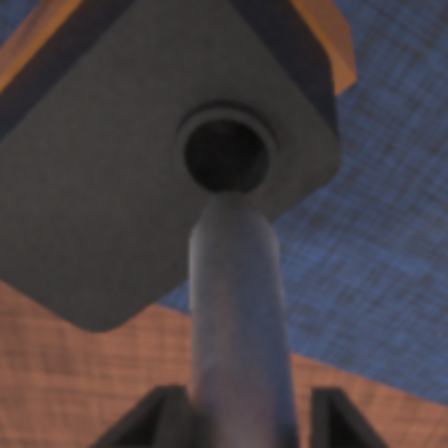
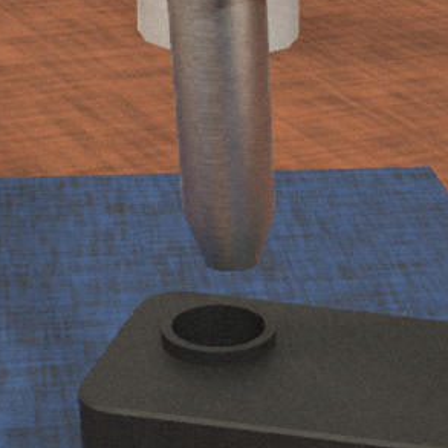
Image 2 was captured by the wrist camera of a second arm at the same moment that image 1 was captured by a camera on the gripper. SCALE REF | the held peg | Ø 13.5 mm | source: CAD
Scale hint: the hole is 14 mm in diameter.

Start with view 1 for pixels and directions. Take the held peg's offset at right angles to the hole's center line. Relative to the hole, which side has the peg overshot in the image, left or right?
Right

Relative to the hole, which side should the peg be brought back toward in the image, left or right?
Left

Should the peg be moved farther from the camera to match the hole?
No

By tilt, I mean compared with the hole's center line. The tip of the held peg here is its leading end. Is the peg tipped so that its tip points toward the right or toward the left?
Its tip points toward the left.

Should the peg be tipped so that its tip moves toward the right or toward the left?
Its tip should move toward the right.

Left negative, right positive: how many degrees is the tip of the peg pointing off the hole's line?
-3.8°
